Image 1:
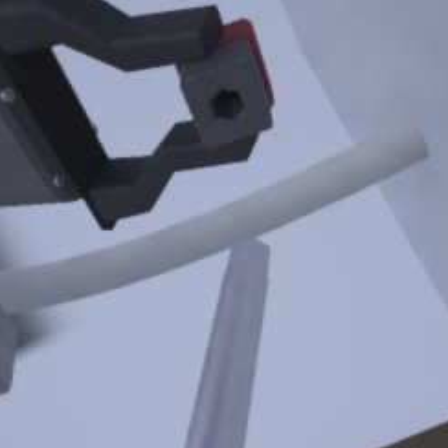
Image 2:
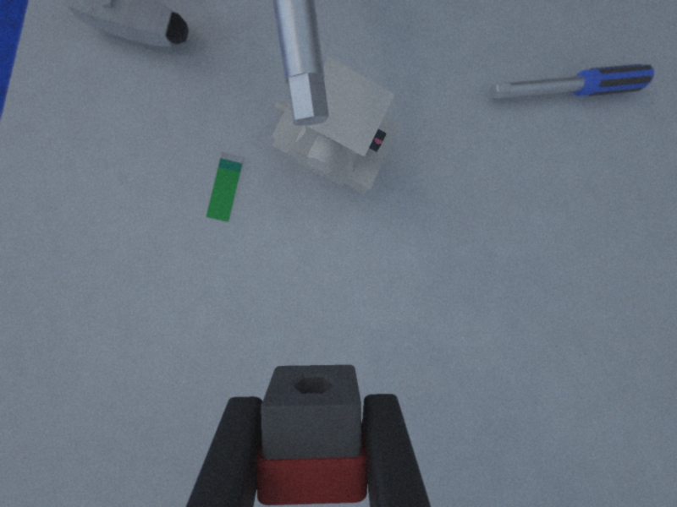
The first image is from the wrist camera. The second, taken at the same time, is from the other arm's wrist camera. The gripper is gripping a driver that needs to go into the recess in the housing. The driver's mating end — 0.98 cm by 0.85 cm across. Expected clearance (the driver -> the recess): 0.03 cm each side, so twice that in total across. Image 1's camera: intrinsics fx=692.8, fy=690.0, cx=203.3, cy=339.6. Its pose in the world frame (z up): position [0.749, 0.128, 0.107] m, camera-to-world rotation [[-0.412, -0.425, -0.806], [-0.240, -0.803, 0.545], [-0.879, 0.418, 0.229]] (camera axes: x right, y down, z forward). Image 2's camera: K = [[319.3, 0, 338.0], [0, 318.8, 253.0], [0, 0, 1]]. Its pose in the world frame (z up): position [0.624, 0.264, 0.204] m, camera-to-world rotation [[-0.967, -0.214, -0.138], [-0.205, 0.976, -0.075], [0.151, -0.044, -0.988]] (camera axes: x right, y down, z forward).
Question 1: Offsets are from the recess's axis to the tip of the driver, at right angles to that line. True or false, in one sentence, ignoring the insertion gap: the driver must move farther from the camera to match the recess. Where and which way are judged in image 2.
False, it must not move farther from the camera.
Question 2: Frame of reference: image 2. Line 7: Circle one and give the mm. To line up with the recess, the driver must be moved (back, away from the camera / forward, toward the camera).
Forward, toward the camera, 3 mm
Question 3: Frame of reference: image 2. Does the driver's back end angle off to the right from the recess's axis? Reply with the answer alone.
No
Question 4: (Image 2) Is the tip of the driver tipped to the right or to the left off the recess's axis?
Right
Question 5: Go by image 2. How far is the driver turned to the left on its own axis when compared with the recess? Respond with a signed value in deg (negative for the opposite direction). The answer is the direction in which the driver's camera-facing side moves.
19
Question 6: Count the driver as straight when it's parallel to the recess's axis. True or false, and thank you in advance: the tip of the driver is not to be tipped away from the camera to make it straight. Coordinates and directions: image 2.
True
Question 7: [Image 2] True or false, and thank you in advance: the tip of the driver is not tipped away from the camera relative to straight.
False
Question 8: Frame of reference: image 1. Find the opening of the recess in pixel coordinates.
[227, 106]
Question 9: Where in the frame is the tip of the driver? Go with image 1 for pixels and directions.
[250, 252]
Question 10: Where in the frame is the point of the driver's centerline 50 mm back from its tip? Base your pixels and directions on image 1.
[219, 419]
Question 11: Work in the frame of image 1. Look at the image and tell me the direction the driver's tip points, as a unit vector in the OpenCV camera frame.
[0.16, -0.67, 0.73]
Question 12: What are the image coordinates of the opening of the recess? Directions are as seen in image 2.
[313, 382]
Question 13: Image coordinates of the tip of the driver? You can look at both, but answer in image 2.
[311, 122]
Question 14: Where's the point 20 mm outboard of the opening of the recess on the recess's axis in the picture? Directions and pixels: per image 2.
[312, 308]
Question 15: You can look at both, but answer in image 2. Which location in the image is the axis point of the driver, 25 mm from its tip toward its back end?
[295, 10]
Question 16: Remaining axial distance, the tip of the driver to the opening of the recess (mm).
68 mm
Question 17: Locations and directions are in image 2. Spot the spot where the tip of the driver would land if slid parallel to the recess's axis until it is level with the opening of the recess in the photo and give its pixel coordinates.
[314, 377]
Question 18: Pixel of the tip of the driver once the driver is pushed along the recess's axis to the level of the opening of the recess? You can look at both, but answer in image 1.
[236, 103]
